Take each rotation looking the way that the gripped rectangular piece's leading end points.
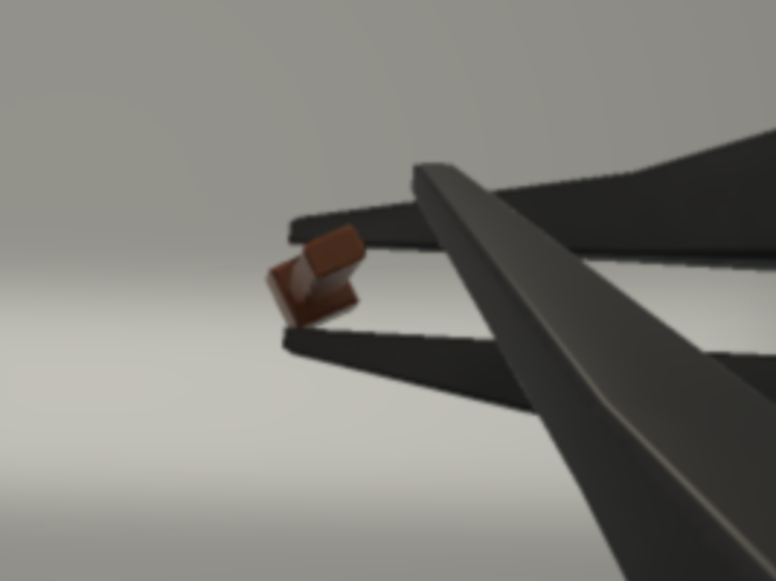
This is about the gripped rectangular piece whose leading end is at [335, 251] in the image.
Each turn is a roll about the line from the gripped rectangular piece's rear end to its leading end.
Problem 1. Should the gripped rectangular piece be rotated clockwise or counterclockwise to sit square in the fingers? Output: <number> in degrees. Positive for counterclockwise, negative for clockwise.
28.6
